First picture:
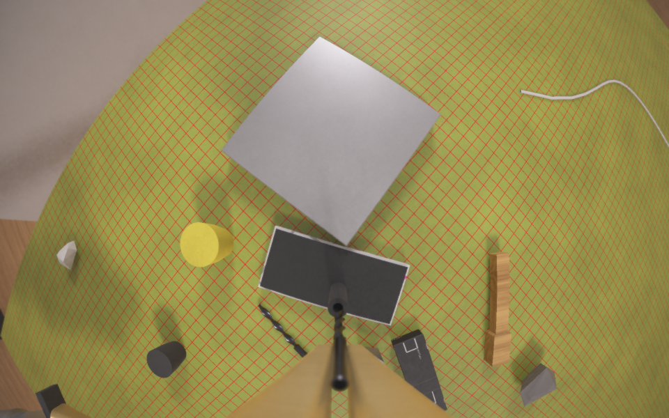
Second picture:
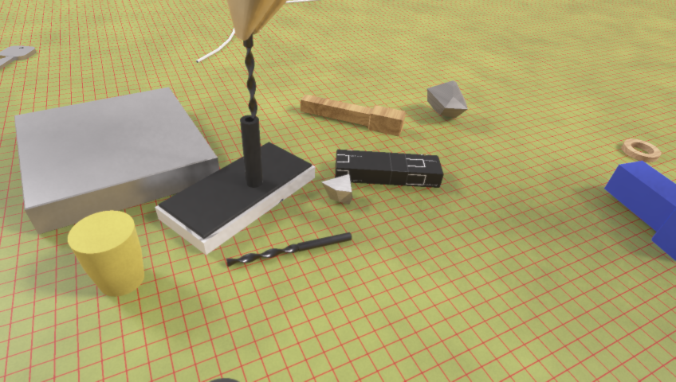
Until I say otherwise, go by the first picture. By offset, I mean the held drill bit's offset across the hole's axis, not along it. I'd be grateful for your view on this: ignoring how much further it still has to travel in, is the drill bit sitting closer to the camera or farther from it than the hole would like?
farther
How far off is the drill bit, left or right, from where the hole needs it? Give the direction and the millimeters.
1 mm right
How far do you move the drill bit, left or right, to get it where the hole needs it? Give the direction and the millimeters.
1 mm left
